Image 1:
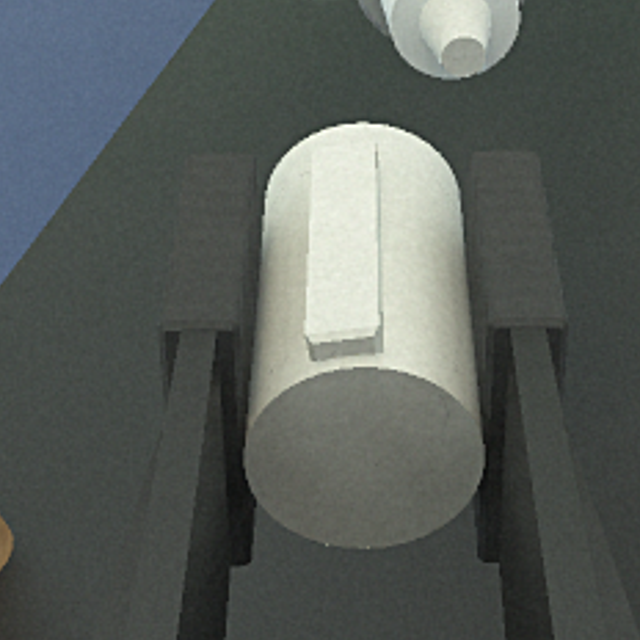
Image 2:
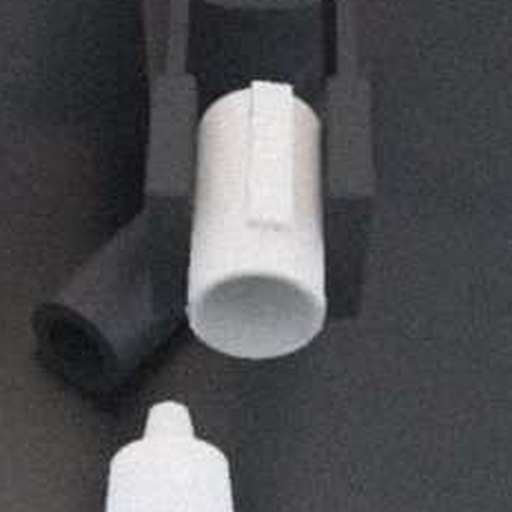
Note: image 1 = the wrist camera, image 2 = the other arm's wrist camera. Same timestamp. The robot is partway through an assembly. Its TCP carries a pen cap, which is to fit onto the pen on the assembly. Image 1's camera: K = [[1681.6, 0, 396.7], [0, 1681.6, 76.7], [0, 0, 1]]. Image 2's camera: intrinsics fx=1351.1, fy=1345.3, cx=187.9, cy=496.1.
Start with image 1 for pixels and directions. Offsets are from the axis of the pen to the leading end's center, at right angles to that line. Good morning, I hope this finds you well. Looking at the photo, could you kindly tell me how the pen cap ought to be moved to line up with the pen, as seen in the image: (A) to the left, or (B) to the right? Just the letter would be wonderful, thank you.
B

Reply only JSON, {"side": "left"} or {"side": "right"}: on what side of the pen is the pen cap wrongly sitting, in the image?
{"side": "left"}

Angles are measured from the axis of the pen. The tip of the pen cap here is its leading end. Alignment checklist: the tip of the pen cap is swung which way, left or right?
right

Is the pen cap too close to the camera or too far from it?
Too far
